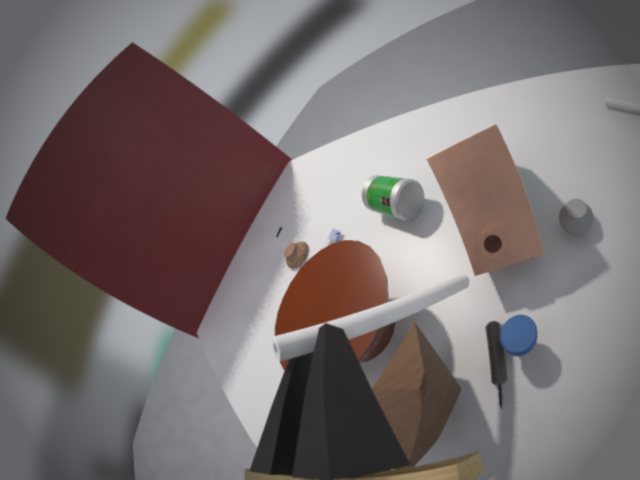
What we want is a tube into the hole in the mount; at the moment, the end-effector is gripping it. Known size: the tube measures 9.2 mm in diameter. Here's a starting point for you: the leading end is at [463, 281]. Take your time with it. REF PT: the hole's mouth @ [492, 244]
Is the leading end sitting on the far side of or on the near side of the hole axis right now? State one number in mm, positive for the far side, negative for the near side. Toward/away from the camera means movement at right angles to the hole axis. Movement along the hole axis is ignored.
23.4

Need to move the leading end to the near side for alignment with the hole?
yes
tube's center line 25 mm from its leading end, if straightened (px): [458, 303]

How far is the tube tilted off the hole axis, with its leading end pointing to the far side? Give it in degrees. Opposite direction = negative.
10
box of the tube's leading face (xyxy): [457, 273, 469, 288]
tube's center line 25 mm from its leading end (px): [440, 292]
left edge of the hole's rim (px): [483, 243]
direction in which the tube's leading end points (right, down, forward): [0.88, -0.12, 0.46]
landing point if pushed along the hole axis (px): [464, 278]
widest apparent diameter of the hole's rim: 19 px
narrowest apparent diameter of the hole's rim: 18 px

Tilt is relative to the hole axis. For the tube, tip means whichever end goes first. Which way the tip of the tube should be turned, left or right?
It should be turned to the left.
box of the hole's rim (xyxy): [483, 234, 501, 253]
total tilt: 28°
